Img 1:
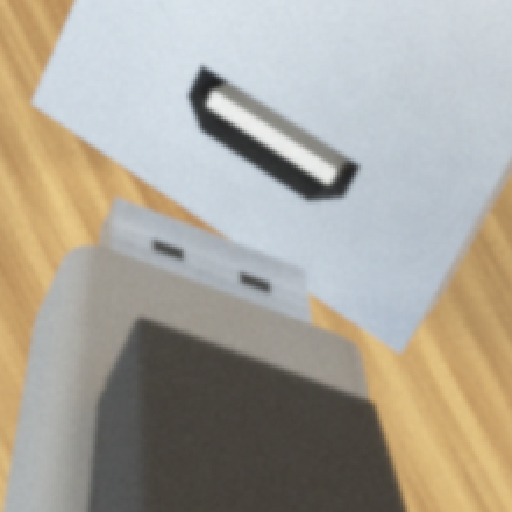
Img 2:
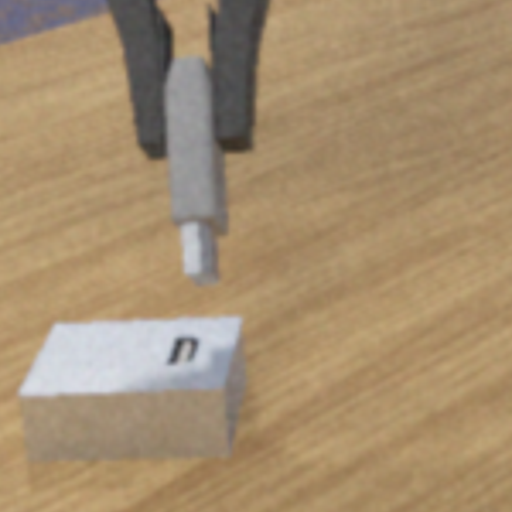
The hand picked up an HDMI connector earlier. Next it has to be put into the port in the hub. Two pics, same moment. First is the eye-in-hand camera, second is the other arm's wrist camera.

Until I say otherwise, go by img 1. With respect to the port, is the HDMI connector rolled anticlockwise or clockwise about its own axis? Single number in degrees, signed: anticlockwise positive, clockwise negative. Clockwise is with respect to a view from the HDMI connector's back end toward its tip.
0
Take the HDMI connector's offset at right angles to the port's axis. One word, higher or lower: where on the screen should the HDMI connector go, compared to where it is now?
higher
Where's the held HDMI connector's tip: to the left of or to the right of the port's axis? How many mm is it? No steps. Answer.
0 mm
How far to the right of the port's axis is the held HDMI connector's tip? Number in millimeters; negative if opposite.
0
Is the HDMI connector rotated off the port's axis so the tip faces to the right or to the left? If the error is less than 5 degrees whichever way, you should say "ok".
Left
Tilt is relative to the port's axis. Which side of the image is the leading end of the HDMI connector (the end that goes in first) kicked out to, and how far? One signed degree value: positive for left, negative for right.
25°
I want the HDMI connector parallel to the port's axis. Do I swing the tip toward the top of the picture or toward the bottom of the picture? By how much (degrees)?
Down, 10 degrees
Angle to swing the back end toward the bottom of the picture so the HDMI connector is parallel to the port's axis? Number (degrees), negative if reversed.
-10
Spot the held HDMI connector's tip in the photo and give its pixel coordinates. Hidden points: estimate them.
(197, 257)
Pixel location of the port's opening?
(266, 140)
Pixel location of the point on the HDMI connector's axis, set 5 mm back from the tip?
(198, 300)
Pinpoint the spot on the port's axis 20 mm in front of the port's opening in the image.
(146, 230)
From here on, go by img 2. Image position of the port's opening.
(184, 350)
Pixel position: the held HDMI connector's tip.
(203, 279)
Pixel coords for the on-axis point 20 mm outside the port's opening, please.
(174, 242)
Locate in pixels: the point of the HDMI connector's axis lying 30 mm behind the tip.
(195, 113)
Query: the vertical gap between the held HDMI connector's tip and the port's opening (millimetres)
12 mm
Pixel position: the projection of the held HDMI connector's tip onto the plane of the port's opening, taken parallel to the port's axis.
(209, 345)
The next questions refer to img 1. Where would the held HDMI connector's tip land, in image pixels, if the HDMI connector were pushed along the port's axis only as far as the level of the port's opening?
(265, 199)
